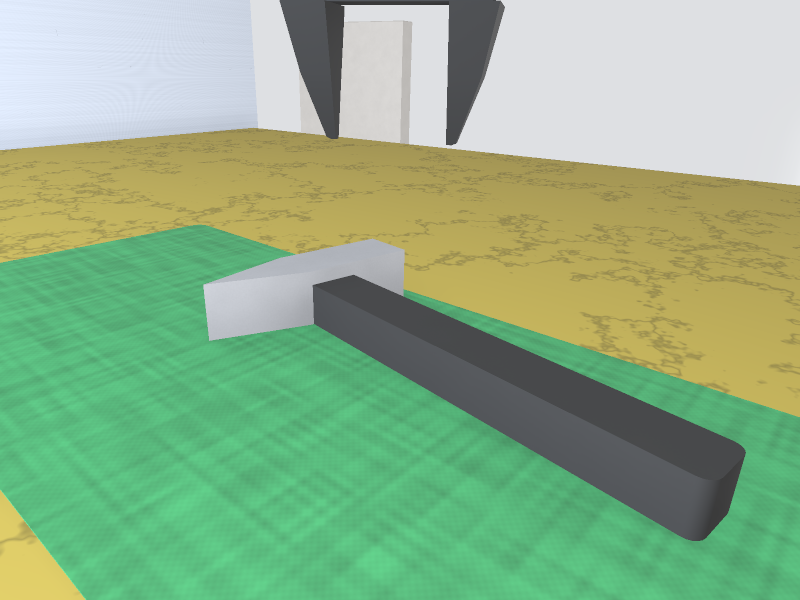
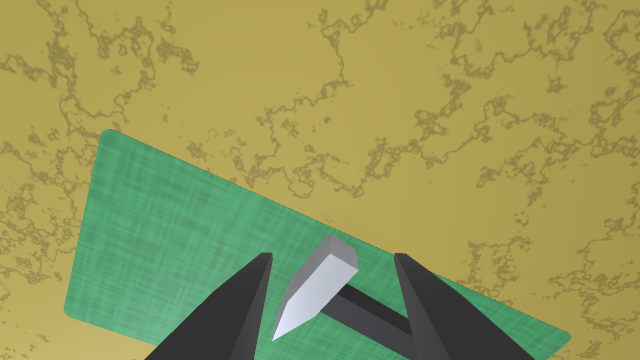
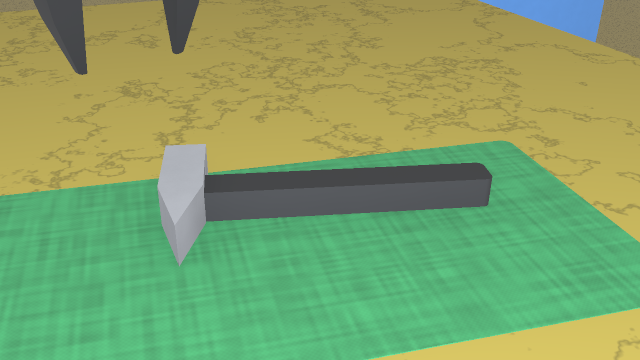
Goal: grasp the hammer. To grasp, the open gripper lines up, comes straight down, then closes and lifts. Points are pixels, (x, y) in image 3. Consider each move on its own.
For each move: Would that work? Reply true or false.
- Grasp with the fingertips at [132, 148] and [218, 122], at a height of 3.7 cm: false
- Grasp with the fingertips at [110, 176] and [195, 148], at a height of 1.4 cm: false
